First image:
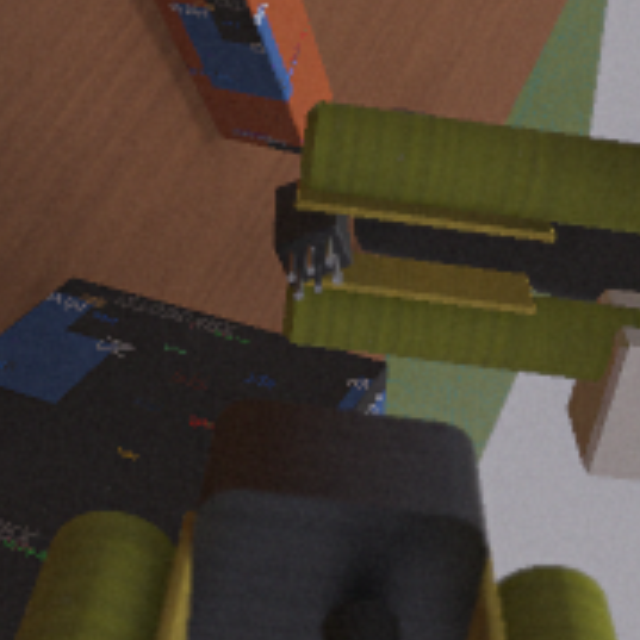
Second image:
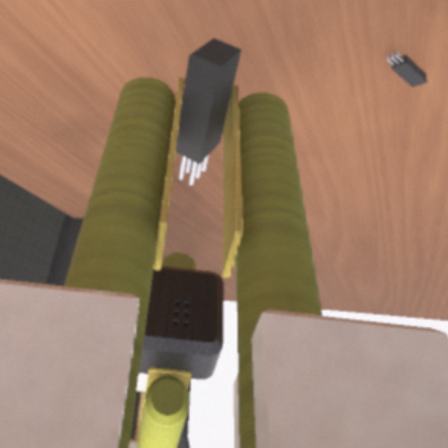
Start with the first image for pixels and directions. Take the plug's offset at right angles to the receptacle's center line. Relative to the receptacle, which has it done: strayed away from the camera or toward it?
toward
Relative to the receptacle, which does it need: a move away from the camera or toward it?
away
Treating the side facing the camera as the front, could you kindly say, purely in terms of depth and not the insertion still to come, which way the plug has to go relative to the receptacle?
Toward the back
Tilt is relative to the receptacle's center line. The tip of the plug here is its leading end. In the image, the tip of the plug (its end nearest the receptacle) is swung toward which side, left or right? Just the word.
right
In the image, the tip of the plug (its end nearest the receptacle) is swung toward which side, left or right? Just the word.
right
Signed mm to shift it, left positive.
-6.4 mm
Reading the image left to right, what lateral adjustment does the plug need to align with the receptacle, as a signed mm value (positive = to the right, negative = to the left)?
+6.4 mm
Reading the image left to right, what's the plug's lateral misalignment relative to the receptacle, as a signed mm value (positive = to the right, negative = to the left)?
-6.4 mm
